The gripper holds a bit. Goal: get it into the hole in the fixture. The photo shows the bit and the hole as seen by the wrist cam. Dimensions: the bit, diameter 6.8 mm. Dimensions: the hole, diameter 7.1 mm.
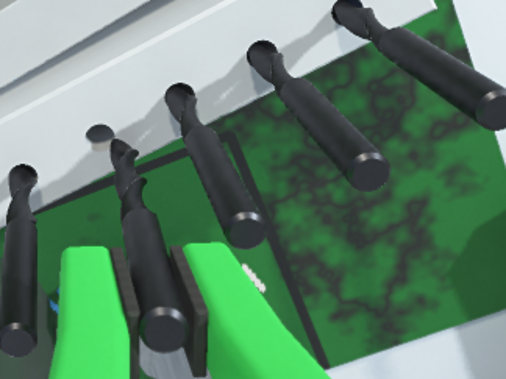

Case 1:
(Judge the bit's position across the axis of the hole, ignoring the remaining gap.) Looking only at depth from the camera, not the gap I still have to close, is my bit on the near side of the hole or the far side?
It's on the far side.
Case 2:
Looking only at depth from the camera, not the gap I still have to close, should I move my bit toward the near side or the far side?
Toward the near side.
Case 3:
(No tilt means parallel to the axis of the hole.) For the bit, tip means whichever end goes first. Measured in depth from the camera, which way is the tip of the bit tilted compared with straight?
Away from the camera
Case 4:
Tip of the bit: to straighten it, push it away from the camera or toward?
Toward
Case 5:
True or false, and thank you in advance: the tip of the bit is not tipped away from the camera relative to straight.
False
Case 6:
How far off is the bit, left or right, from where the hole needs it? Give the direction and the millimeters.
4.8 mm right
